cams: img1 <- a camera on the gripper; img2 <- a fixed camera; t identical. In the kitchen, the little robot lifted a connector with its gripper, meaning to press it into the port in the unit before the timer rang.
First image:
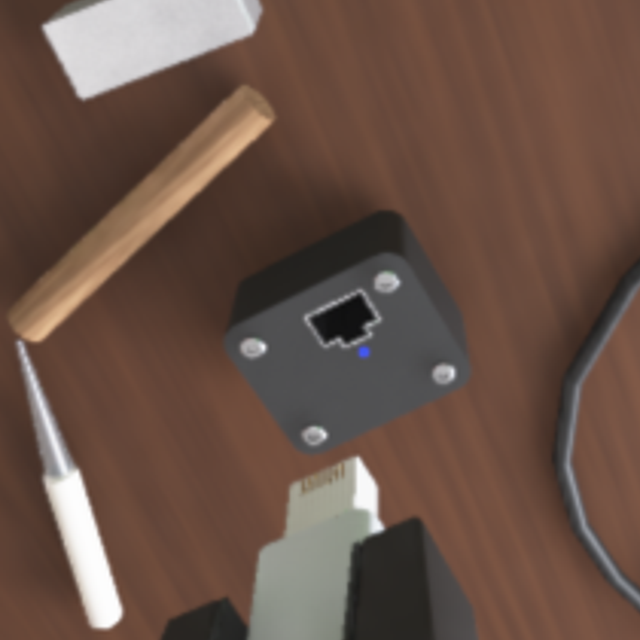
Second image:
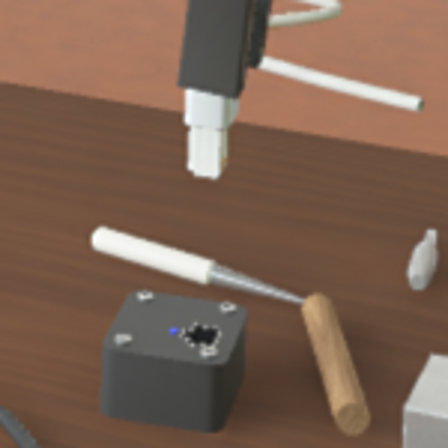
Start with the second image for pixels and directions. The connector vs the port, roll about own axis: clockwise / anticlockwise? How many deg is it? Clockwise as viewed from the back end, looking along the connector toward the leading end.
Clockwise, 2 deg

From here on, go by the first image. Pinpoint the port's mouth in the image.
[342, 318]

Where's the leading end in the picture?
[333, 484]

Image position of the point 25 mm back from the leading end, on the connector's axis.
[326, 607]

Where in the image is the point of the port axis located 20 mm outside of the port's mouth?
[339, 375]

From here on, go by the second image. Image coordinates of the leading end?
[209, 169]

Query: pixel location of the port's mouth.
[203, 336]

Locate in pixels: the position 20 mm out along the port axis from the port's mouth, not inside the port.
[207, 269]

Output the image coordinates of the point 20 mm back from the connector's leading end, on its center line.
[213, 100]

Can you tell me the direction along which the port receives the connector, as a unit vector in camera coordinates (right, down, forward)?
[-0.03, 0.98, 0.18]

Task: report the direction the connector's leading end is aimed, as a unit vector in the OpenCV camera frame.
[-0.03, 0.98, 0.18]

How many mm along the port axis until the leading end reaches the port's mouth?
49.1 mm

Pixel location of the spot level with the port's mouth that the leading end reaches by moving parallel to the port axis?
[201, 335]

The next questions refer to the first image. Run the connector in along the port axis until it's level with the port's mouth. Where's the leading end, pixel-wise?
[342, 321]
